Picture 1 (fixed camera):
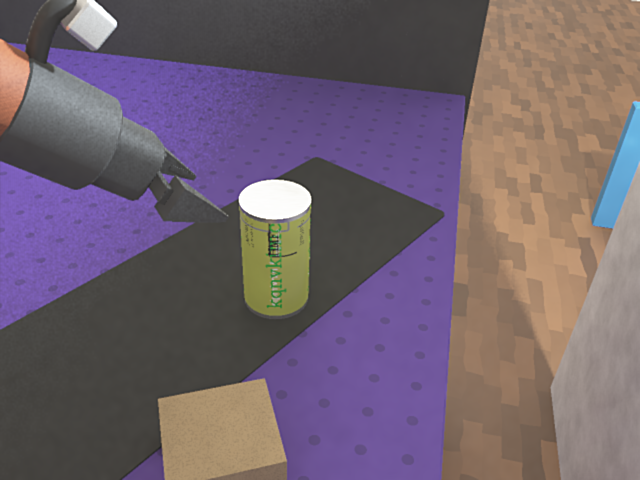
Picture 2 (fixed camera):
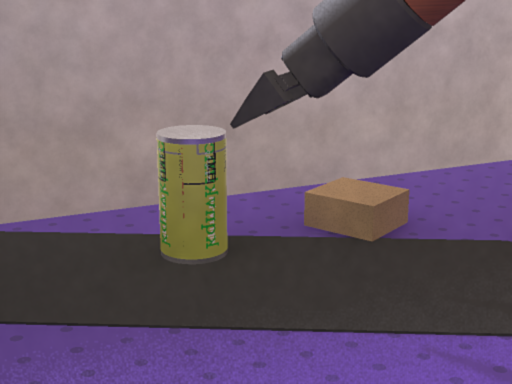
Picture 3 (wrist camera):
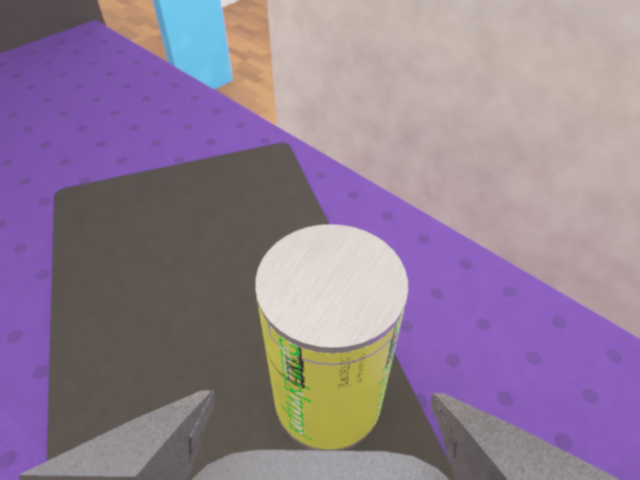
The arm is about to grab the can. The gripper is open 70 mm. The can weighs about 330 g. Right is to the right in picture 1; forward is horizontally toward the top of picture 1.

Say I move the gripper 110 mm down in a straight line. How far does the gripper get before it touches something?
All the way
